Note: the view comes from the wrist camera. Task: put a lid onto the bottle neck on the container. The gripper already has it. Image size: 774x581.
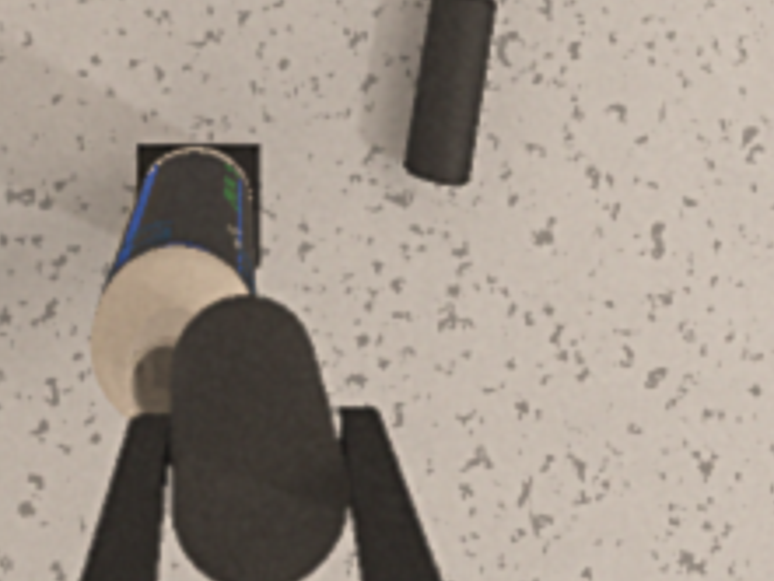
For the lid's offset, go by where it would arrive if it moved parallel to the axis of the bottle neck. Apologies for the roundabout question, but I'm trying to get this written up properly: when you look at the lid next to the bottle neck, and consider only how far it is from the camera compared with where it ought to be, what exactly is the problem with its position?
It's too close to the camera
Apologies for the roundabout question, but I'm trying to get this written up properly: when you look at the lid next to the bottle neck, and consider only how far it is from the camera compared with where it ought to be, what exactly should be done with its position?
Move it farther from the camera
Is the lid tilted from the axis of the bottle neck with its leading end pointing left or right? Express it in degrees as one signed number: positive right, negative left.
-4
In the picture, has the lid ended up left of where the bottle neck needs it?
No
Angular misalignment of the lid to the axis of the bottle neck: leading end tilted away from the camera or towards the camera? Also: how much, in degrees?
Towards, 4 deg
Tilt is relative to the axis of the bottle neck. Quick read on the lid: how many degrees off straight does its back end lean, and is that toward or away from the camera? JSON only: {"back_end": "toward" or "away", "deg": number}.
{"back_end": "away", "deg": 4}
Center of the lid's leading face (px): (243, 368)
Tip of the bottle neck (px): (167, 384)
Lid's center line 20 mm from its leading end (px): (257, 470)
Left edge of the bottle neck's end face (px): (123, 380)
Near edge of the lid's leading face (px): (249, 292)
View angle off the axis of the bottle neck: 22 deg
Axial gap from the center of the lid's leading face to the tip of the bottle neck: 8.1 mm
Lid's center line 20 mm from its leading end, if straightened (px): (244, 453)
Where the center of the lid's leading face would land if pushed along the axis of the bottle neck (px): (243, 341)
